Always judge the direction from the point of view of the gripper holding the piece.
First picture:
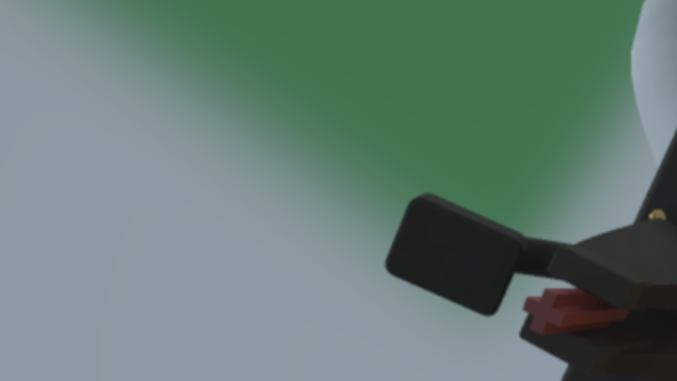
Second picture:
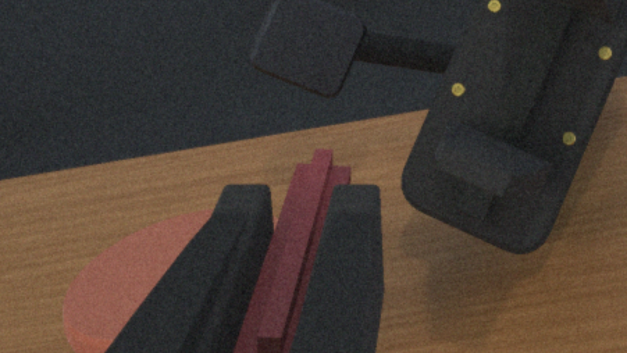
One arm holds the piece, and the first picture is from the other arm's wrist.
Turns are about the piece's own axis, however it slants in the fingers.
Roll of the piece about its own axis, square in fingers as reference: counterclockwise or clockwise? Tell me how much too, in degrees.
Clockwise, 4 degrees
